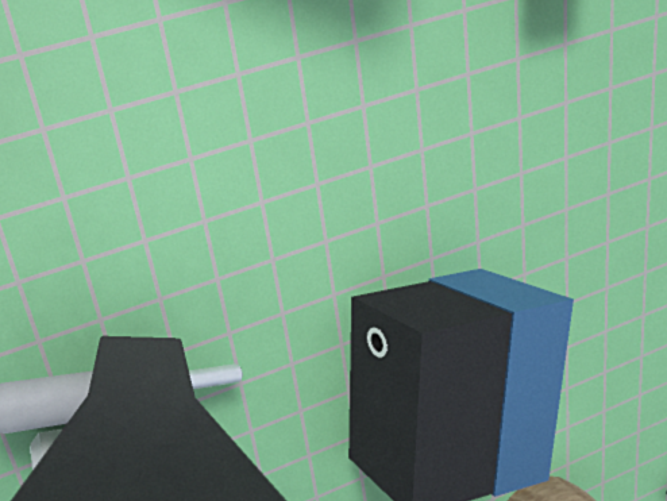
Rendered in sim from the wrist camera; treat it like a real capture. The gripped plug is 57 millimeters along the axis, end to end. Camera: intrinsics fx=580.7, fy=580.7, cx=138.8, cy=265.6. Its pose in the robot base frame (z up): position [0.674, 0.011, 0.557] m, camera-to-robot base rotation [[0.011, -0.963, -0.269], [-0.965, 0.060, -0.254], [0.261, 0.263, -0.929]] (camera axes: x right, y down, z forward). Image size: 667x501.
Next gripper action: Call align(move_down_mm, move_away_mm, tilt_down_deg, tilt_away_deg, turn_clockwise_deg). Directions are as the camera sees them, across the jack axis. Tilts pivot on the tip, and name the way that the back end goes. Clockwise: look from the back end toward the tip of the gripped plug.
align(0.0, -2.0, 3, 10, 0)
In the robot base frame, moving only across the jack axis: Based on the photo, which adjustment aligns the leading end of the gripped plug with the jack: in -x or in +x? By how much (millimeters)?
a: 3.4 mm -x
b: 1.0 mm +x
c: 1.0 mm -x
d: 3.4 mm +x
b
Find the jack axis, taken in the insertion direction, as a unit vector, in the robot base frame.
[0.11, -0.99, 0.00]
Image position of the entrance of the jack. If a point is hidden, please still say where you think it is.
(376, 342)
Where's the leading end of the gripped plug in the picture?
(239, 372)
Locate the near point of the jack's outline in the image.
(382, 341)
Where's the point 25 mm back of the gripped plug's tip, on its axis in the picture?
(132, 388)
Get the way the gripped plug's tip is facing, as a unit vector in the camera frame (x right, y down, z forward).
[0.93, -0.06, 0.37]
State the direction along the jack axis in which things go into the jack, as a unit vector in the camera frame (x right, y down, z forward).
[0.96, -0.16, 0.22]
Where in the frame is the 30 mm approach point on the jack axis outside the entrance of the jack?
(255, 369)
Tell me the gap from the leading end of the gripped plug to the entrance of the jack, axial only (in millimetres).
33.1
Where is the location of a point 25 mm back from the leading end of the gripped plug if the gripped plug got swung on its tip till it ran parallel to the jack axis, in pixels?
(128, 397)
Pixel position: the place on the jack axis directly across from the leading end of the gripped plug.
(242, 371)
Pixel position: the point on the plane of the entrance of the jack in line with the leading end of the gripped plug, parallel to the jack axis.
(372, 343)
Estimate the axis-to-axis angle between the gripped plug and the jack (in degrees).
11
